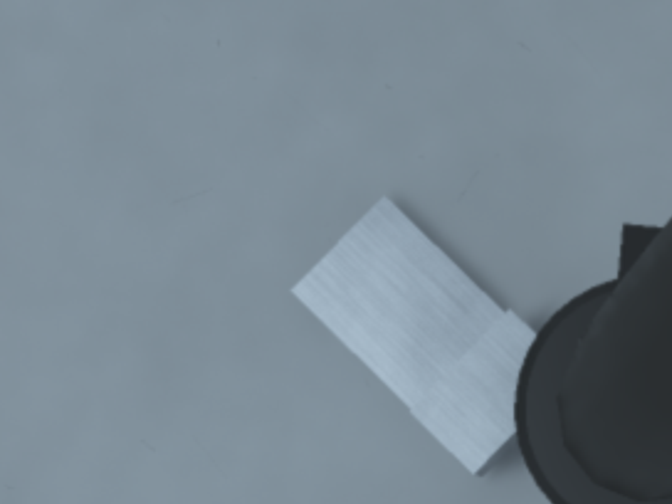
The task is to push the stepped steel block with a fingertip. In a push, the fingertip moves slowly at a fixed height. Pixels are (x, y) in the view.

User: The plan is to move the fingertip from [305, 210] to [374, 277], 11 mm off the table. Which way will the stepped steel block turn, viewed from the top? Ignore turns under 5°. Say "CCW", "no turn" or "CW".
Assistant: no turn
